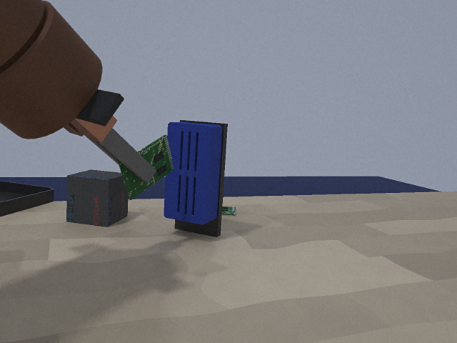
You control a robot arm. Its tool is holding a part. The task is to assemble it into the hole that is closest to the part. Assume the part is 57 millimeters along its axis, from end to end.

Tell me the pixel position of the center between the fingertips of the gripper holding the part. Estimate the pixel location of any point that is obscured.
[146, 175]
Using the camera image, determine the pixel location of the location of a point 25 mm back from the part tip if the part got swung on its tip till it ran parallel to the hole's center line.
[155, 154]
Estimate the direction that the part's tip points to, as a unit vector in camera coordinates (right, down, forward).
[0.60, -0.48, 0.64]
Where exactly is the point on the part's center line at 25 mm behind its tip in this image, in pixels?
[151, 164]
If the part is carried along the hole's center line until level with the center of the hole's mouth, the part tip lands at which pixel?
[181, 150]
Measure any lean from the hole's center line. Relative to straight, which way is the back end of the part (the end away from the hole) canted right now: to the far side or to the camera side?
Far side
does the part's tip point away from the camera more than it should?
no
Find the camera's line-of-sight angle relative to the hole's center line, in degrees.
30
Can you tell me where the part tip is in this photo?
[170, 152]
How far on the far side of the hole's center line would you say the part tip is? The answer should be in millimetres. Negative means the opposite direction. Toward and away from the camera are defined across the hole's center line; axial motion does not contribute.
-0.1
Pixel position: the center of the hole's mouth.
[181, 150]
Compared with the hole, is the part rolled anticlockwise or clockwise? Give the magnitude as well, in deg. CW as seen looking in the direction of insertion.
2° clockwise
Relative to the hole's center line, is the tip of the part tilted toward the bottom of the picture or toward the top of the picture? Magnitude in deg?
21° up
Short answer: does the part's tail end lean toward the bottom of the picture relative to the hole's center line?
yes
